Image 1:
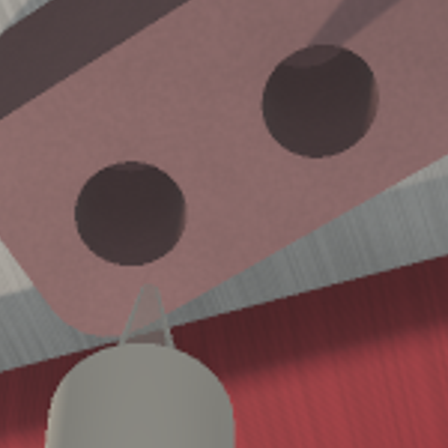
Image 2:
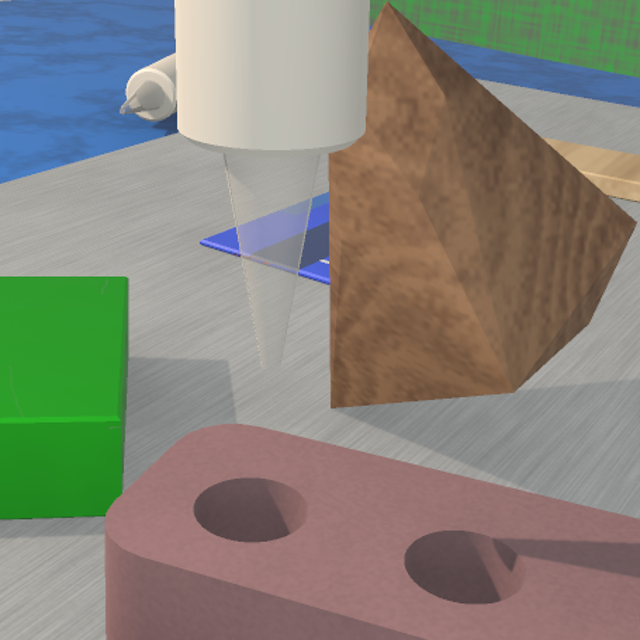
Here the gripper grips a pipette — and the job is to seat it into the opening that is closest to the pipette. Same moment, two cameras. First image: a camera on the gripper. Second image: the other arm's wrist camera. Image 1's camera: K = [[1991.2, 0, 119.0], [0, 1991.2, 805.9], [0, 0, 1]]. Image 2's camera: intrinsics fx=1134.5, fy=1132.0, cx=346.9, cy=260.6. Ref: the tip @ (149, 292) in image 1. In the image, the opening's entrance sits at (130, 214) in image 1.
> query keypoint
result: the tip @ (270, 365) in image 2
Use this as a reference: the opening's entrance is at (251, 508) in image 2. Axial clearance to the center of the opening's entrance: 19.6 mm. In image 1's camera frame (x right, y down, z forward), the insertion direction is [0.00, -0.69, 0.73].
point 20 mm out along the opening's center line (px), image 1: (131, 297)
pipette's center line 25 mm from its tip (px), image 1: (141, 414)
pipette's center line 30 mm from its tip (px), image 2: (272, 96)
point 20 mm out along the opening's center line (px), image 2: (257, 355)
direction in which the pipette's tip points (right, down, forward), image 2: [-0.03, 0.94, 0.33]
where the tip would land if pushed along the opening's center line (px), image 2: (263, 515)
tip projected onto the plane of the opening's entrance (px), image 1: (147, 211)
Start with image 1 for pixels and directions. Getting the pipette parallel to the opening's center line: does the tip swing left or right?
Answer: left
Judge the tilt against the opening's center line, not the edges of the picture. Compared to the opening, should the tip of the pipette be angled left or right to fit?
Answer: Left.
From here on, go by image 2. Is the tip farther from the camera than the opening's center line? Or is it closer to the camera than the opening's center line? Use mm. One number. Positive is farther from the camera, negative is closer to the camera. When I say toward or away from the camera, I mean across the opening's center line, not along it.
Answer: -1
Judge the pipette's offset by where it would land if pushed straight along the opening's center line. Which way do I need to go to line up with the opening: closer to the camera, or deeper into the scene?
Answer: Deeper into the scene.
